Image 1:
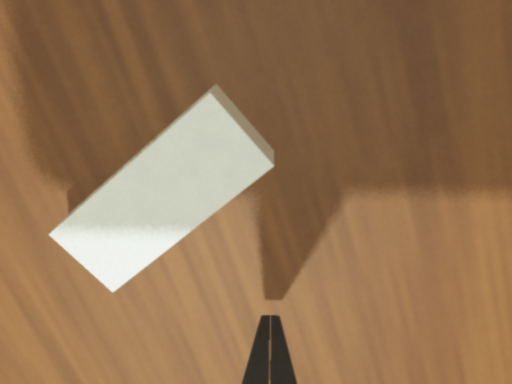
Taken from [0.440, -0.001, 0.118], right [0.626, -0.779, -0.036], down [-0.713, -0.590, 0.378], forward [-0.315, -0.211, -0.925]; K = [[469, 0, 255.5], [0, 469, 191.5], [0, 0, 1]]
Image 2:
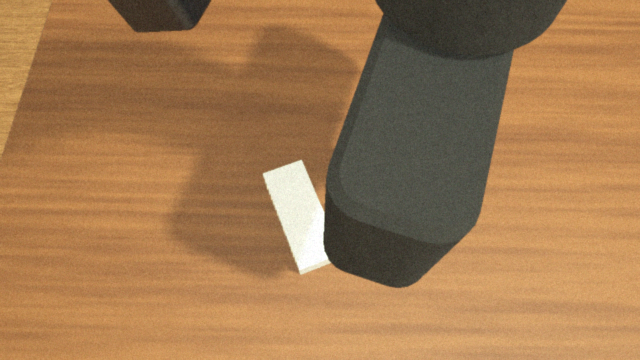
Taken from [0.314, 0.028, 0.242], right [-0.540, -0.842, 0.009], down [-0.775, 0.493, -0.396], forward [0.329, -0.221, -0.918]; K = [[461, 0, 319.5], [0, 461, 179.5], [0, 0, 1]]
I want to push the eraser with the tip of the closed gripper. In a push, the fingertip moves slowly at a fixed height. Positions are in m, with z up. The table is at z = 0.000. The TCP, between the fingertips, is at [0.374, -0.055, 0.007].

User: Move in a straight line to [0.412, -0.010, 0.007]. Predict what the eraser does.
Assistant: It slides, and turns counterclockwise by about 25° (seen from above).
